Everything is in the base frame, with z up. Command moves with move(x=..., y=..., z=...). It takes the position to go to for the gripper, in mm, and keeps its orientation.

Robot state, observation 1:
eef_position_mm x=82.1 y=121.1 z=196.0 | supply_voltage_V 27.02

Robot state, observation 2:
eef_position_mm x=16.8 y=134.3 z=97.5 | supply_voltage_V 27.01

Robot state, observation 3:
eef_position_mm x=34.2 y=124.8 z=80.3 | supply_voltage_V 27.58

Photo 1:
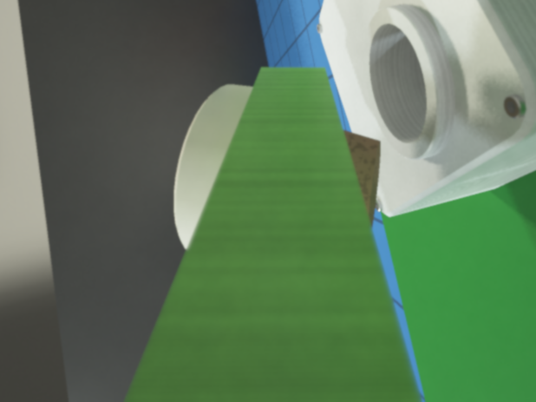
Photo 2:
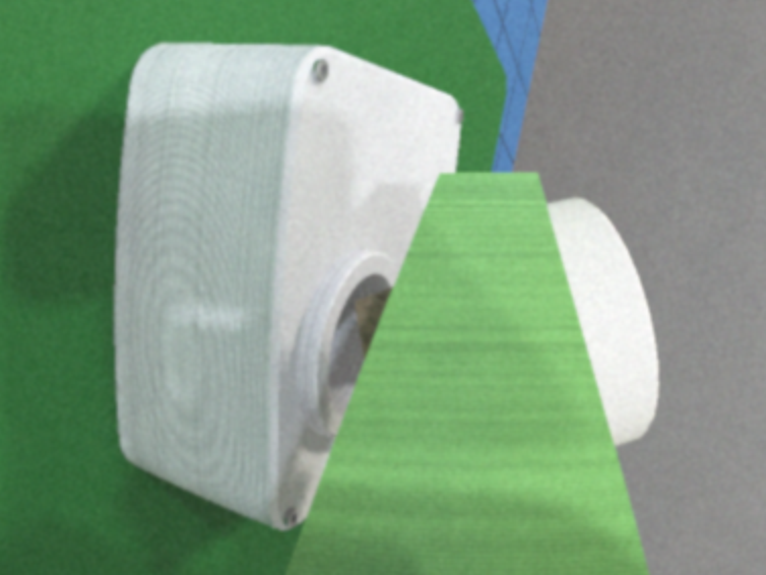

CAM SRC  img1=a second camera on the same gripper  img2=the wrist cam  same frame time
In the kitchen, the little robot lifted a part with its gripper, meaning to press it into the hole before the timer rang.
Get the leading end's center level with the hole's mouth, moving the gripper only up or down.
move(x=34.2, y=124.8, z=65.9)
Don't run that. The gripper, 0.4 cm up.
move(x=34.2, y=124.8, z=84.3)
